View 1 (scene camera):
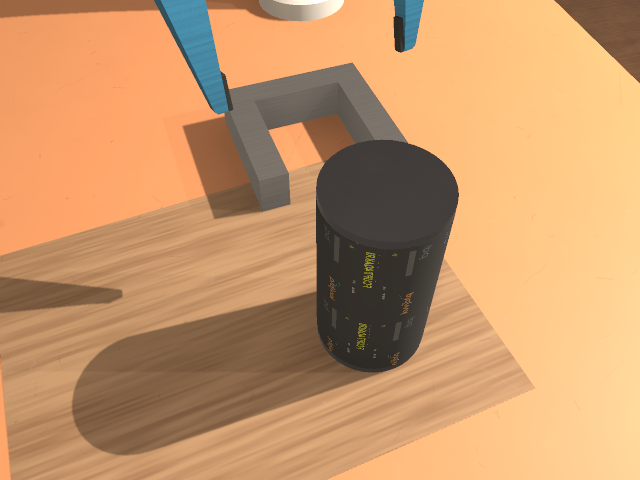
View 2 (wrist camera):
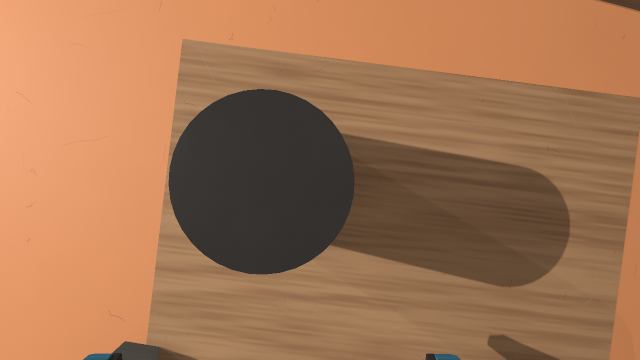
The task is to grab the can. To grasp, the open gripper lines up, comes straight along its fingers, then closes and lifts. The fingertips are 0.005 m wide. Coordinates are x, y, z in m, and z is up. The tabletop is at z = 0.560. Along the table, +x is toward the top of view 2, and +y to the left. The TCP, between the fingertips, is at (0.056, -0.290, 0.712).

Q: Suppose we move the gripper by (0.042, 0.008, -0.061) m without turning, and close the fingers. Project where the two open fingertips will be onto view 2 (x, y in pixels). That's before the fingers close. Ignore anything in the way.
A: (160, 202) and (372, 204)

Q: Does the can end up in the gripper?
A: Yes
